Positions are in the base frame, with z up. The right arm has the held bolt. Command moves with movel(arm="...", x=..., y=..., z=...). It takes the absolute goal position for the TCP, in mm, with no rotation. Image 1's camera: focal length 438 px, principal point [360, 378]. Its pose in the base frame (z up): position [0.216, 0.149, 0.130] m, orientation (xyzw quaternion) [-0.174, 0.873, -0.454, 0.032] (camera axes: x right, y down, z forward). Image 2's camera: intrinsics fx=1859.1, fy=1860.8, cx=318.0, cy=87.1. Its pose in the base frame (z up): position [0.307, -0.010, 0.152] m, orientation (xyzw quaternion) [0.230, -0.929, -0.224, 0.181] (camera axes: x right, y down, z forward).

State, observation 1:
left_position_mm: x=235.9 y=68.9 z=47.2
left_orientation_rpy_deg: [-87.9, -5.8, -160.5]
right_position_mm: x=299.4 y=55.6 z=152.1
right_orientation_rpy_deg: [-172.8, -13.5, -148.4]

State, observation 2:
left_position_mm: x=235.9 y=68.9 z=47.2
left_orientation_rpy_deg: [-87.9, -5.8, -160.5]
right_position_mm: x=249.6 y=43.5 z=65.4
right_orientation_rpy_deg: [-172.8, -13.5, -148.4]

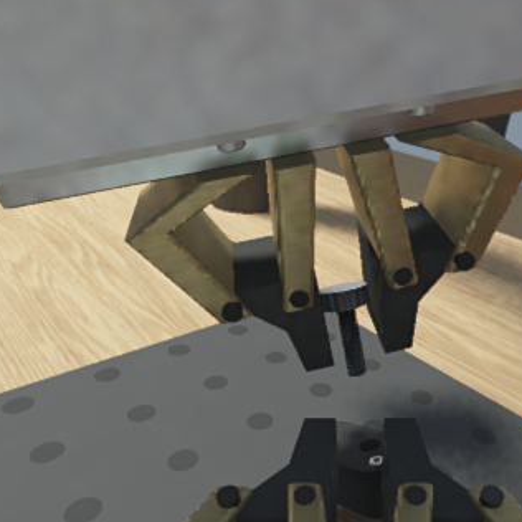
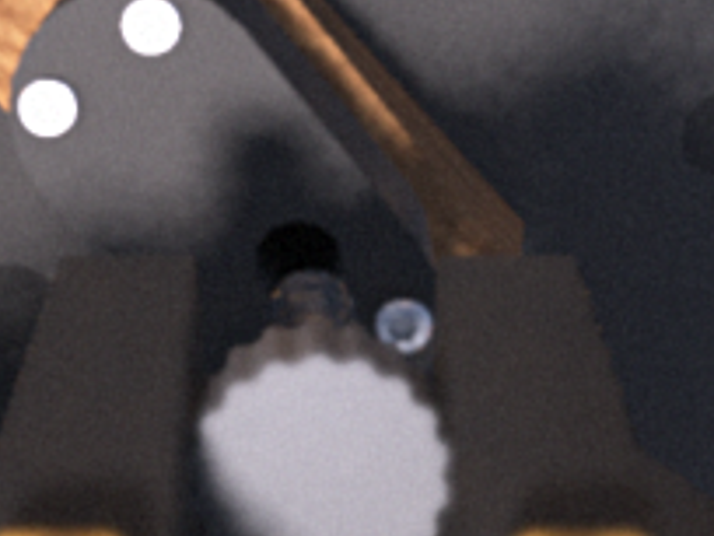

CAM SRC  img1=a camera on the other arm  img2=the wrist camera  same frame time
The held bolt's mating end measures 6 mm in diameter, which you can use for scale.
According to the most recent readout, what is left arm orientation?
[-87.9, -5.8, -160.5]
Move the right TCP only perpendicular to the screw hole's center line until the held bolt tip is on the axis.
movel(arm="right", x=248.7, y=47.7, z=66.4)
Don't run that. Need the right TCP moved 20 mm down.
movel(arm="right", x=249.6, y=43.5, z=45.4)
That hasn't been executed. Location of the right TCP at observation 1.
x=299.4 y=55.6 z=152.1
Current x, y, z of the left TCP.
x=235.9 y=68.9 z=47.2
